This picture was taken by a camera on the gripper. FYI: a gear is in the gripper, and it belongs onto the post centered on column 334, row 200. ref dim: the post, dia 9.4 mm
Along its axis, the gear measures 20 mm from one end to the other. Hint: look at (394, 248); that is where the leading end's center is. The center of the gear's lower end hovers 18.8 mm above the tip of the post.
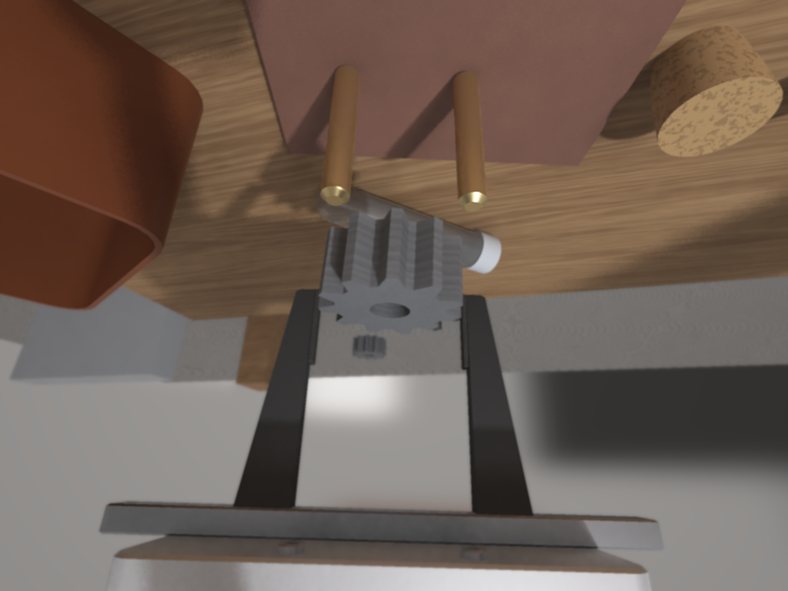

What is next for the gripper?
Move the gear 19 mm left and 5 mm farther from the camera. Then push it straight on.
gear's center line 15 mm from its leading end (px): (391, 295)
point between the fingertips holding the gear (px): (390, 294)
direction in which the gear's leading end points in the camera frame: [0.06, -0.91, 0.40]
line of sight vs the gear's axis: 59°
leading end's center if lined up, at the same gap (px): (329, 252)
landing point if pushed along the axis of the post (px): (395, 196)
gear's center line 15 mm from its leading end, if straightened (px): (392, 296)
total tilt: 2°
